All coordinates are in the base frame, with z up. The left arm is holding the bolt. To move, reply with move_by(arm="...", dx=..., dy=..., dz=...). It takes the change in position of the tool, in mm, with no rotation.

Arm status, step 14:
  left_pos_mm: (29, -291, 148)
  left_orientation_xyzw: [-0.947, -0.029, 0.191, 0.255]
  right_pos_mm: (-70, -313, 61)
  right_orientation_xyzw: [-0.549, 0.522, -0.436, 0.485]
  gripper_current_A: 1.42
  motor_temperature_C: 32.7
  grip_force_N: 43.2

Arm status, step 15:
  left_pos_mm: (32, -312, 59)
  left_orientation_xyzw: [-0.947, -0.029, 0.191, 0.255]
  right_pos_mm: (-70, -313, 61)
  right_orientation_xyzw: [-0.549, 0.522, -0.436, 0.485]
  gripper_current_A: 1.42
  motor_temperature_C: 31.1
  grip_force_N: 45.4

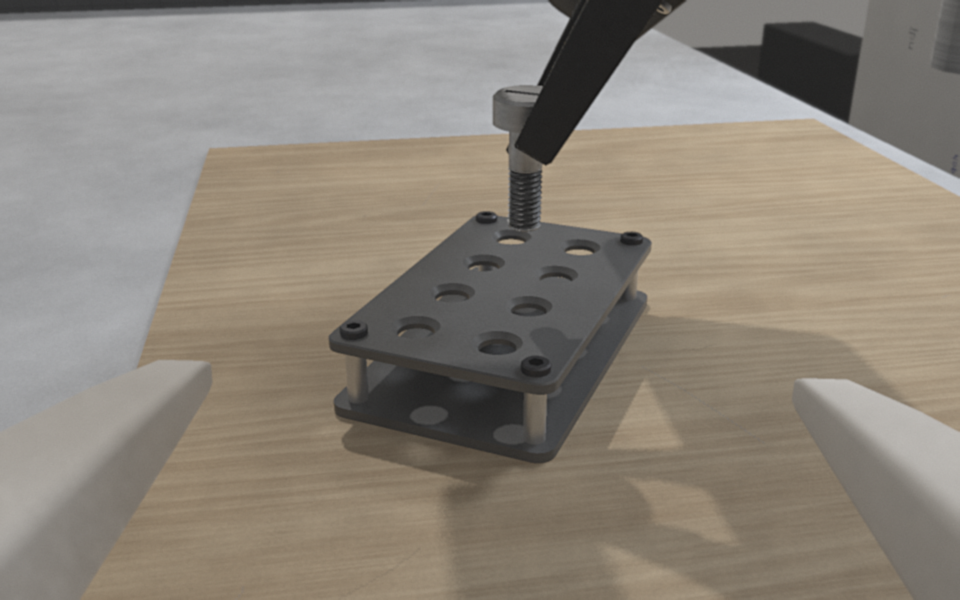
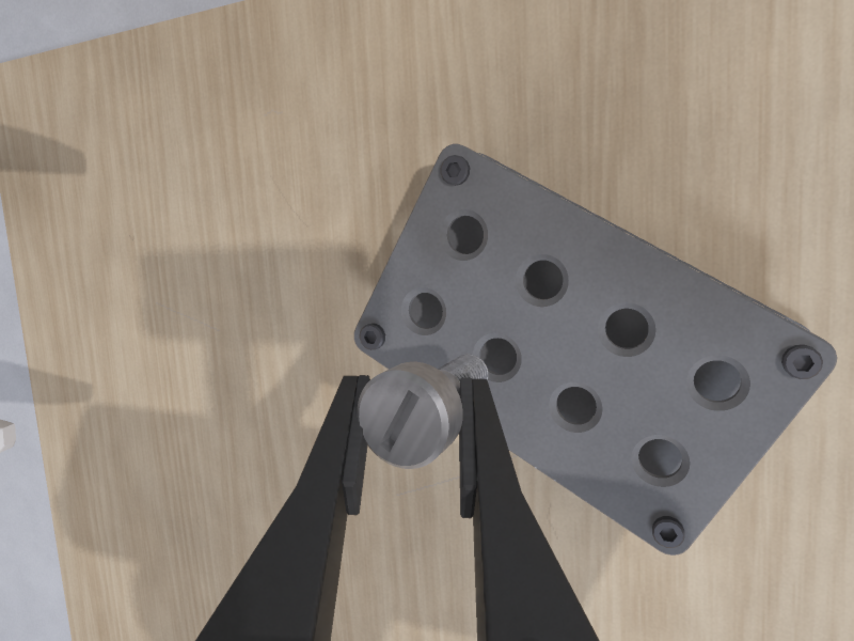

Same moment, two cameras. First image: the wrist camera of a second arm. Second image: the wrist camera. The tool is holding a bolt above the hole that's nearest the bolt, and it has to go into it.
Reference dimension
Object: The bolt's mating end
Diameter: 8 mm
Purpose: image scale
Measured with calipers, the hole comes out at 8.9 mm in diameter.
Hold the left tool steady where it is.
move_by(arm="left", dx=0, dy=0, dz=0)
